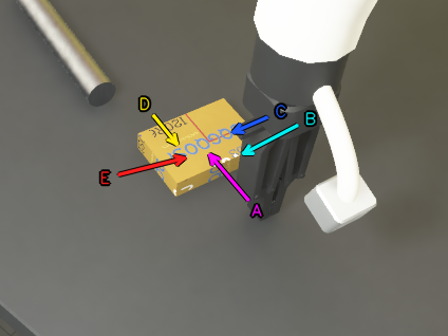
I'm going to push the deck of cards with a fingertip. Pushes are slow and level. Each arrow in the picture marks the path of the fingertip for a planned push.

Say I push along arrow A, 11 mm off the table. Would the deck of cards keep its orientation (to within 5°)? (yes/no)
yes
